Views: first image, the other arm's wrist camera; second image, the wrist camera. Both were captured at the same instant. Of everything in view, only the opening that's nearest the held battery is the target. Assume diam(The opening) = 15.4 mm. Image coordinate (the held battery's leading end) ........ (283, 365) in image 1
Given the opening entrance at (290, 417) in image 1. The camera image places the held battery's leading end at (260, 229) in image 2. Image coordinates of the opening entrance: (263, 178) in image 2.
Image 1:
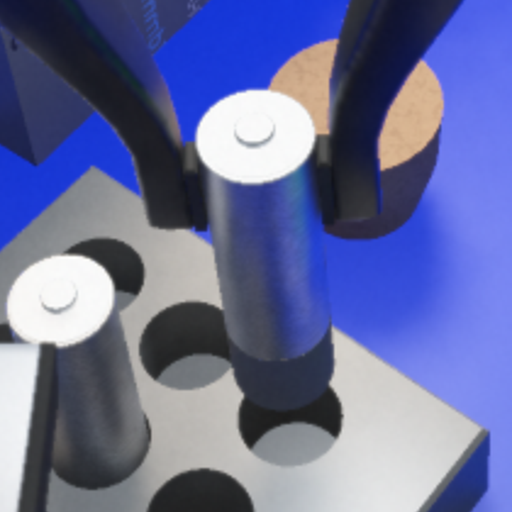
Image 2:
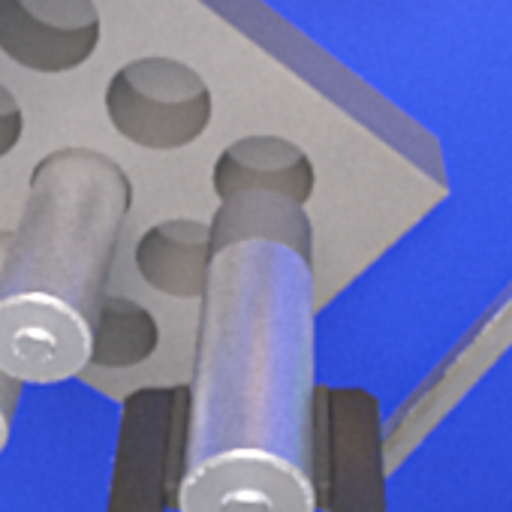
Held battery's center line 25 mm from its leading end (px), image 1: (270, 258)
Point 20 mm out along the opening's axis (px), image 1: (280, 339)
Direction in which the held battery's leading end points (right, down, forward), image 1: [0.08, 0.75, 0.66]
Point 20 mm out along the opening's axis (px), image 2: (259, 256)
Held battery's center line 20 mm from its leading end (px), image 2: (256, 320)
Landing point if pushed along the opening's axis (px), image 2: (263, 178)
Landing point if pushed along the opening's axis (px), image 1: (290, 417)
